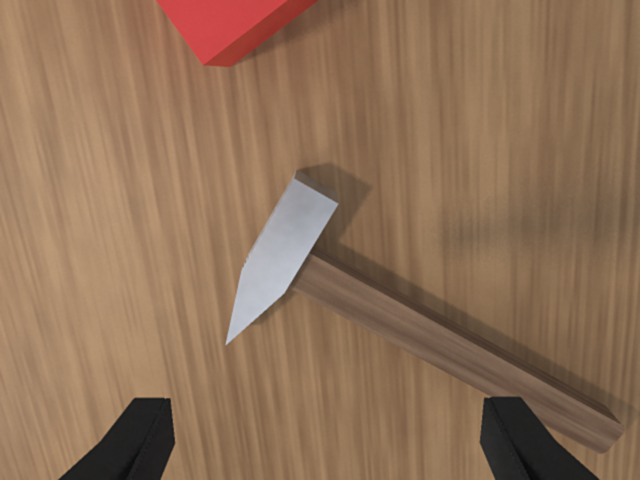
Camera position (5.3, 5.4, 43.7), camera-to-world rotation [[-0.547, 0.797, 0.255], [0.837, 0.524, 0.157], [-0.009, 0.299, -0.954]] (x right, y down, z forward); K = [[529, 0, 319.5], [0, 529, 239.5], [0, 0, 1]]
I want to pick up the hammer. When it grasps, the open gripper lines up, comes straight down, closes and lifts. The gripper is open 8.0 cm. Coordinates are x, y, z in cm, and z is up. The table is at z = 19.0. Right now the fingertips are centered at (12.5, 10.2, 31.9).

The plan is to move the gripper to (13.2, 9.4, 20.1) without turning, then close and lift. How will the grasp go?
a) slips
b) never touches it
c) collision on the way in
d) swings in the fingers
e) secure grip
e

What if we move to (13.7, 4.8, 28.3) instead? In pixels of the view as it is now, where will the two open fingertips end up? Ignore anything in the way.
(40, 294) and (292, 293)

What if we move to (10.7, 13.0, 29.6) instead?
(303, 374) and (569, 374)
